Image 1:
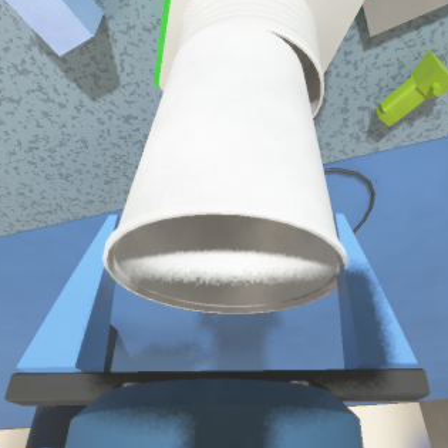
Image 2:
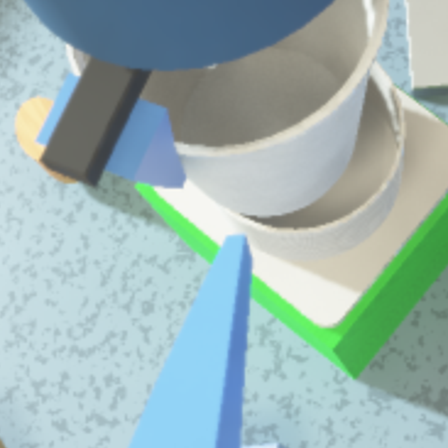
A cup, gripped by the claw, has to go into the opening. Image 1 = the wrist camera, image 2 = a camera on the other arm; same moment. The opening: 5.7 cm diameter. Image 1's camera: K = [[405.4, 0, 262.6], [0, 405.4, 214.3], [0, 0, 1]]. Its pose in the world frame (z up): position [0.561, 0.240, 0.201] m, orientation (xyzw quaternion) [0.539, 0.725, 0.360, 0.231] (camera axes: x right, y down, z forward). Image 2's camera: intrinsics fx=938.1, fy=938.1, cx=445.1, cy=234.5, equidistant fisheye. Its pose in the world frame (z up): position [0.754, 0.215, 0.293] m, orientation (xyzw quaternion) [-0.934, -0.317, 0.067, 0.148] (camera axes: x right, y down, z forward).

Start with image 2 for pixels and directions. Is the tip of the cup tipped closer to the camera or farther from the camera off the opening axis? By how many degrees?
1.1 deg farther

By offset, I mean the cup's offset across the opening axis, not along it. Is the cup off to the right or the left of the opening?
It's off to the left.

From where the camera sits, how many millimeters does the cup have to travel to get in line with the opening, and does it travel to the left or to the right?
8.0 mm, to the right
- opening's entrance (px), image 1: (248, 96)
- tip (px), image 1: (238, 84)
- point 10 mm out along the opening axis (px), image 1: (248, 114)
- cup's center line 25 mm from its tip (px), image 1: (235, 134)
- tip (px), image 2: (266, 128)
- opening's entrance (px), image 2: (296, 128)
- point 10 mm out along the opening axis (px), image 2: (293, 115)
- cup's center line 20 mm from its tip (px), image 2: (257, 102)
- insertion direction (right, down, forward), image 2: [-0.07, 0.24, 0.97]
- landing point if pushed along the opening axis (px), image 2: (267, 130)
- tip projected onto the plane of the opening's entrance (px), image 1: (238, 81)
